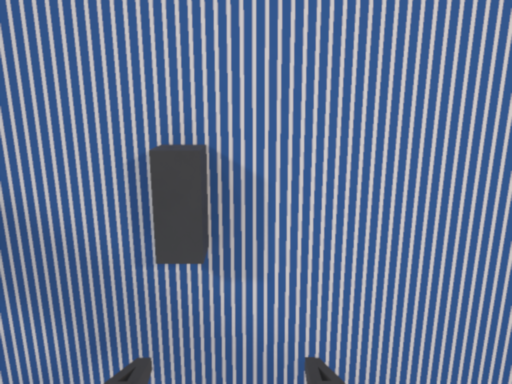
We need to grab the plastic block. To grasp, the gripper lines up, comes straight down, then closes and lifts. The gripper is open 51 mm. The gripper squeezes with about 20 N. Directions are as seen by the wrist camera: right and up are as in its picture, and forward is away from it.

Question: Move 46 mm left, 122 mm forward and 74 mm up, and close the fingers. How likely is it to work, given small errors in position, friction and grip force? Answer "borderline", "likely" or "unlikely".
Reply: likely

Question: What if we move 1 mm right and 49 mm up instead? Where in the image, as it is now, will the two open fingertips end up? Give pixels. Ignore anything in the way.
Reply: (155, 215) and (308, 215)

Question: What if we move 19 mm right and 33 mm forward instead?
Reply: (218, 328) and (339, 328)

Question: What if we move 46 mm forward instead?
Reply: (179, 318) and (291, 318)
